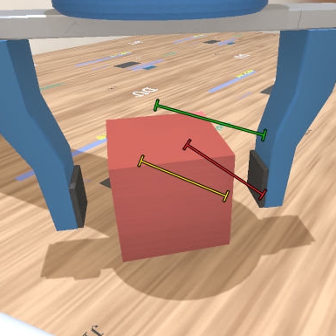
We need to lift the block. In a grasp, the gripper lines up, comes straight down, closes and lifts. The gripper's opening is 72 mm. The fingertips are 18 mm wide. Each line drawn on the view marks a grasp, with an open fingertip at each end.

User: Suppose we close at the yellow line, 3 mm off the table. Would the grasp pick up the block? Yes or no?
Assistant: No
